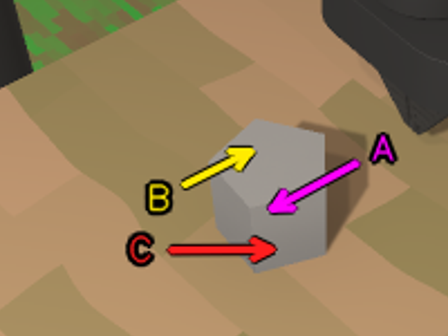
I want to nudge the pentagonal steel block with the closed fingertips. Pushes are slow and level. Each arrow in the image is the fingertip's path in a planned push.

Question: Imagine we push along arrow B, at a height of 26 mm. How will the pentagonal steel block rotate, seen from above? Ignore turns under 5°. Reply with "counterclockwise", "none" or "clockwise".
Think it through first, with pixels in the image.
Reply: The push goes from (184, 184) to (250, 151).
In the image, it goes mostly right.
The center of mass is at (274, 195). Projected to the push's height, it's at (274, 185).
The push's line passes above the center of mass.
Pushing right, above the center of mass, turns it clockwise.
Answer: clockwise
